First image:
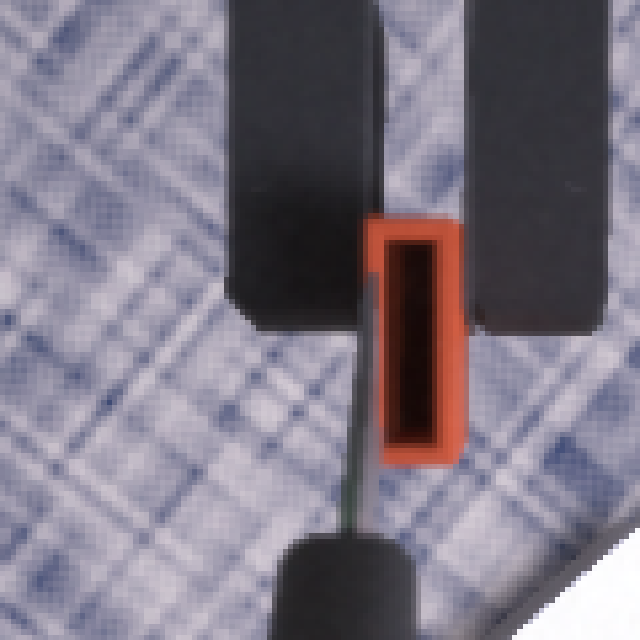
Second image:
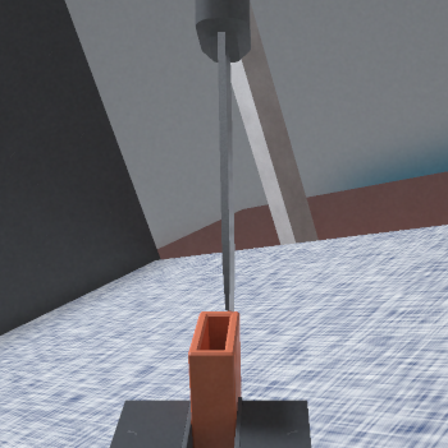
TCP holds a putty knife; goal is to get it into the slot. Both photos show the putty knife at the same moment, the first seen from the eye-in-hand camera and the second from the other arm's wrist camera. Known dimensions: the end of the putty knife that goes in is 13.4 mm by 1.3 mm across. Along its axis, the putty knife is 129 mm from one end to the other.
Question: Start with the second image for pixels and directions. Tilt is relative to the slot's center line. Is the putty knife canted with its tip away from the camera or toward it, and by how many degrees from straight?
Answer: Tip toward the camera, 22°
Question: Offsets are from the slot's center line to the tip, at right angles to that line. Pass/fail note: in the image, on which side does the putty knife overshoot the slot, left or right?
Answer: Right
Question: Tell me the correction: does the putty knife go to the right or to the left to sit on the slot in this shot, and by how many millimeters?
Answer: To the left, 3 millimeters
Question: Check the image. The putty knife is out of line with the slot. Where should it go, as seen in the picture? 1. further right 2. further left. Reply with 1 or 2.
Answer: 2
